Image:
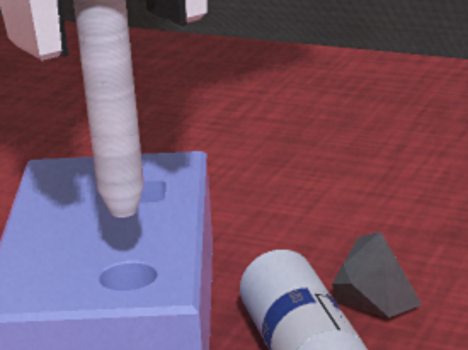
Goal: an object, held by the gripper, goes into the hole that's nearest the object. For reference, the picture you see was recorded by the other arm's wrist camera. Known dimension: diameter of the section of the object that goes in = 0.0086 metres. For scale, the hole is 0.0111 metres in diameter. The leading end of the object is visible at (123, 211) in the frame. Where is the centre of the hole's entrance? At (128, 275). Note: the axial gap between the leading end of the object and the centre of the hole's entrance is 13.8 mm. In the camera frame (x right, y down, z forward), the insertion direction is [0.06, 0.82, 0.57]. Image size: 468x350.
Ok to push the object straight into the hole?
Yes. It's lined up and straight, so slide it straight in.

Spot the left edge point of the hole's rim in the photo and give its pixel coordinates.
(99, 278)

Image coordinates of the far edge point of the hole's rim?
(126, 261)

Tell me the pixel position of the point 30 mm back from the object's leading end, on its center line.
(105, 51)

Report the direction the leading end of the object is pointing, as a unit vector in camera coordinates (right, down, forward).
[0.06, 0.82, 0.57]

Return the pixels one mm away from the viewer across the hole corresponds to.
2.5

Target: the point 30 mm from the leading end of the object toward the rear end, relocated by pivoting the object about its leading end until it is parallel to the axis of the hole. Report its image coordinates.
(105, 51)

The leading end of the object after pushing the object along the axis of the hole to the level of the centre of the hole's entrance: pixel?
(131, 277)
